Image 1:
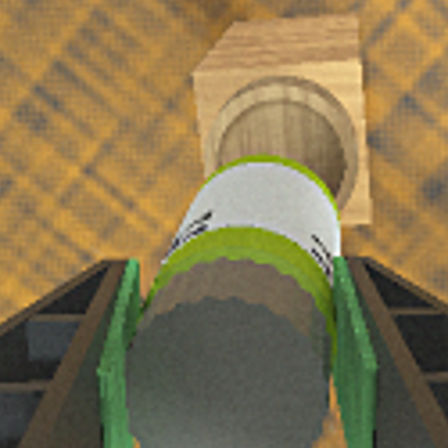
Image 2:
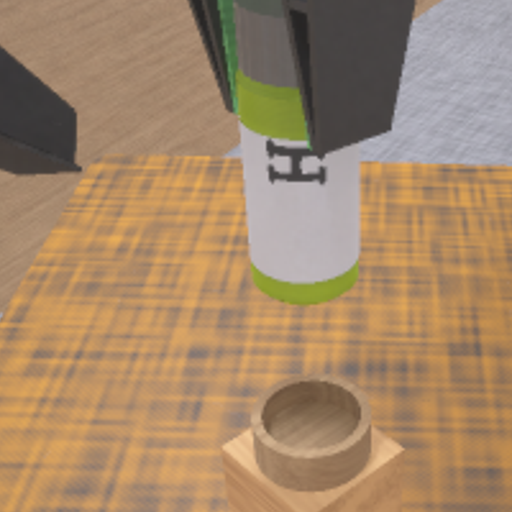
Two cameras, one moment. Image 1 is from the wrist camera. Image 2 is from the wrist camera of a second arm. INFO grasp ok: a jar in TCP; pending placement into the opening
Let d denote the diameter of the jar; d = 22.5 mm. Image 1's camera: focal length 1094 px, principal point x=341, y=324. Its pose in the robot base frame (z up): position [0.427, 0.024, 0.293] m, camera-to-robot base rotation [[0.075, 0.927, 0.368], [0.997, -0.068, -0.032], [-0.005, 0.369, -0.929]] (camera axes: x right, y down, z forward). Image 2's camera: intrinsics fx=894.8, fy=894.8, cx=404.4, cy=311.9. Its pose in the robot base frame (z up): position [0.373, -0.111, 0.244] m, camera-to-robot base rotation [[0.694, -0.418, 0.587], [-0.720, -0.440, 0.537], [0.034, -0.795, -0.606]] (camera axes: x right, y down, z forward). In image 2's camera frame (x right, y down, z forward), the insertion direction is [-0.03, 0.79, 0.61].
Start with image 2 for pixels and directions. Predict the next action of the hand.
It's lined up and straight, so guide it straight in.
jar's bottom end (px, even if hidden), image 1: x=266, y=224
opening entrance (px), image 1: x=280, y=164
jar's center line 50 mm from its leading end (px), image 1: x=233, y=358
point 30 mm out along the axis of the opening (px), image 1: x=270, y=208
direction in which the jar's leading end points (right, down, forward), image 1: [0.01, -0.37, 0.93]
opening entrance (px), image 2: x=311, y=413
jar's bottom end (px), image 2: x=305, y=279
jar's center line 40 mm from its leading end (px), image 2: x=299, y=103
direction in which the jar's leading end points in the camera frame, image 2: [-0.04, 0.79, 0.61]
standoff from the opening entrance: 3.93 cm
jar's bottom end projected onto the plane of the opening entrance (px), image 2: x=311, y=413
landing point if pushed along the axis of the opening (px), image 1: x=280, y=163
